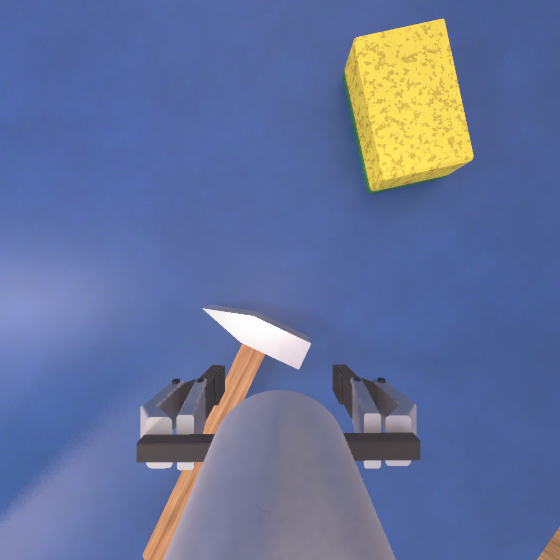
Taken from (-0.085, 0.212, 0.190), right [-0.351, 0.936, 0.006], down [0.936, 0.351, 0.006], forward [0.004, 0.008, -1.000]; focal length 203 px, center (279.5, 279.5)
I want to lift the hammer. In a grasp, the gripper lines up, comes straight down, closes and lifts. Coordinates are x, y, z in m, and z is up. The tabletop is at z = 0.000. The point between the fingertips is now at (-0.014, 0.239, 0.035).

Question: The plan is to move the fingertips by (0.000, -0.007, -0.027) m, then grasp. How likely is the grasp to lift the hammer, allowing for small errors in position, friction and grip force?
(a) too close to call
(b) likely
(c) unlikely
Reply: a
